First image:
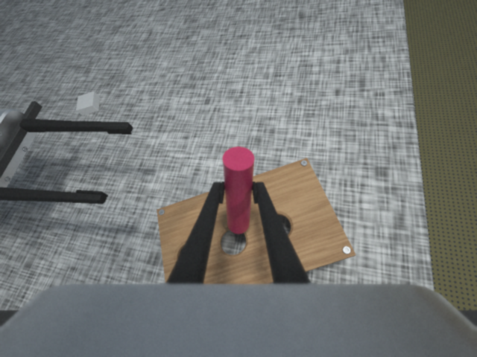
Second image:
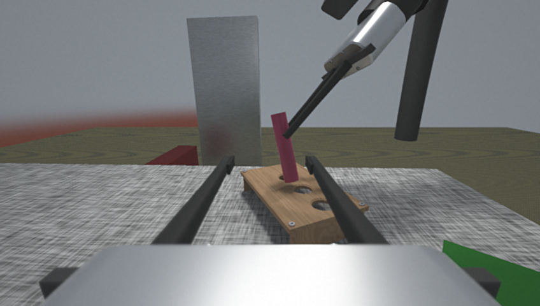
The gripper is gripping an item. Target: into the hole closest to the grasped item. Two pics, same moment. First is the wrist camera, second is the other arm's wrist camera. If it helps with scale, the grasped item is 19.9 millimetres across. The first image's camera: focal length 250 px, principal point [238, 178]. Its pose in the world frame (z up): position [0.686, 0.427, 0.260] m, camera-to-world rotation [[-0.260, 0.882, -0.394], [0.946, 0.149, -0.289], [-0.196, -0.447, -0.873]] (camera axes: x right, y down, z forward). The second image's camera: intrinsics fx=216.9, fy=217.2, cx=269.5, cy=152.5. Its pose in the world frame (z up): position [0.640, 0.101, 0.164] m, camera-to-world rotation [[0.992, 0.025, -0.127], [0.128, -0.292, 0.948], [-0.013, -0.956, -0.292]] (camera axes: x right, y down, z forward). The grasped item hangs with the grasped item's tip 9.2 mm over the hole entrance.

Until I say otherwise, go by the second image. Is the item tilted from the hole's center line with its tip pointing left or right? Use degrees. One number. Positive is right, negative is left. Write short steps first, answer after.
Tip at [291, 180]
50 mm back along its center line: [284, 143]
If it were straight, that would be at [292, 144]
The difference has a component of 8.4 px left
At about 0.78 px/mm, that's 8.4 / 0.78 = 10.8 mm
Its rear end leans asin(10.8 / 50) = 12° that way, so its tip points right
=> +12

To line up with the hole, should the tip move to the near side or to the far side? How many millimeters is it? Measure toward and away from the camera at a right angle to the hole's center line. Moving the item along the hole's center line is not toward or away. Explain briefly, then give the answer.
The second image: tip at [291, 180], hole at [302, 188]
The first image: tip at [238, 223], hole at [232, 240]
Let g be the gap along the axis, d the offset away from the second image's camera, and s the offset to the right in the second image
s ≈ -14.5 mm
In the second image it looks 9.7 mm out along the axis: 0.9 g + 0.44 d + 0.01 s = 9.7
In the first image it looks 7.0 mm out along the axis: 0.31 g - 0.81 d - 0.49 s = 7.0
Solving: g = 9.2 mm, d = 3.6 mm
=> Near side, 3.6 mm

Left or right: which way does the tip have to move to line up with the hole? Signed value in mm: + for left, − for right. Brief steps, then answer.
Tip at [291, 180], hole at [302, 188]
Gap along the axis ≈ 9.2 mm
Pushed straight in, it lands at [291, 186]
Its miss has a component of 11.0 px left
Scale that way ≈ 0.76 px/mm
Offset = 11.0 / 0.76 = 14.5 mm
=> -14.5

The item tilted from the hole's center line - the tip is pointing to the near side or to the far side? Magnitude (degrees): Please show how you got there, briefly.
If it were straight, the item would be seen about 66° from end-on
It's seen about 75° from end-on
Its rear end leans 75 - 66 = 9° to the far side, so its tip points to the near side
=> Near side, 9°
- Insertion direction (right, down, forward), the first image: [0.20, 0.45, 0.87]
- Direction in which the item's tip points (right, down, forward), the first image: [0.00, 0.60, 0.80]
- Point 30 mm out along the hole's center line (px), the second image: [303, 167]
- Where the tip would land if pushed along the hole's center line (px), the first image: [240, 226]
